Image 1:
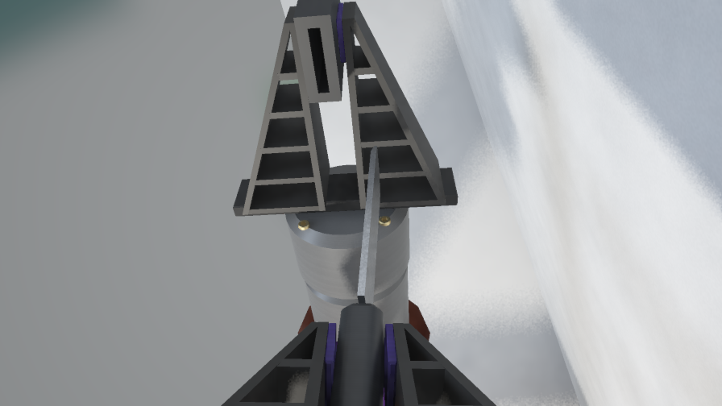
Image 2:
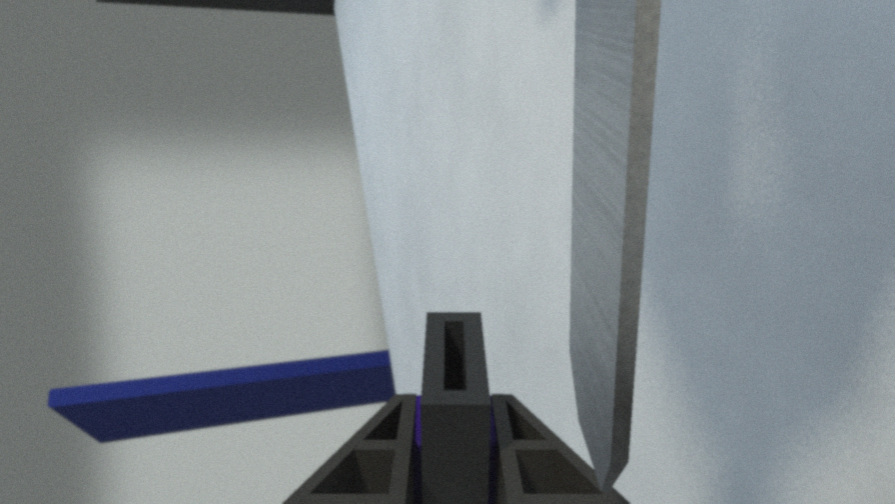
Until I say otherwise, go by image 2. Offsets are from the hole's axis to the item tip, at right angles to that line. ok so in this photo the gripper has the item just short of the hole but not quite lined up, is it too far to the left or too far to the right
too far to the right
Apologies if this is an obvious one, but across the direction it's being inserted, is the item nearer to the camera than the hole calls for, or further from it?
nearer
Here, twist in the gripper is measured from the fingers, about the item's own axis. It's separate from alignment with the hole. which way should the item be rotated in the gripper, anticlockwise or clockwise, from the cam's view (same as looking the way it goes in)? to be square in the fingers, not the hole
clockwise
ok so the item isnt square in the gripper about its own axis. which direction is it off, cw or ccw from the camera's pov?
ccw
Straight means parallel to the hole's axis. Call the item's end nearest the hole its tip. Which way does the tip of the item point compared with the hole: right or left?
Right
